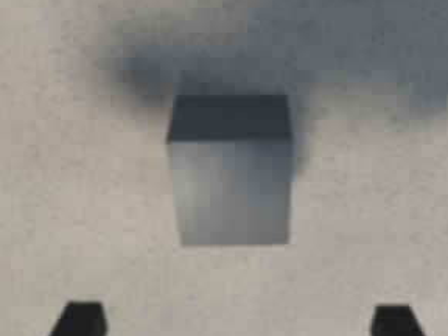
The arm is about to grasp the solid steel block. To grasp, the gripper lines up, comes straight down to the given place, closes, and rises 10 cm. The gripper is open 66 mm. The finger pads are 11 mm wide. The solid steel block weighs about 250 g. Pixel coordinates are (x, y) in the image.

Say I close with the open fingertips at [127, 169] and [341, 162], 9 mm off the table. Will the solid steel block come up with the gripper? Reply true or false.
true
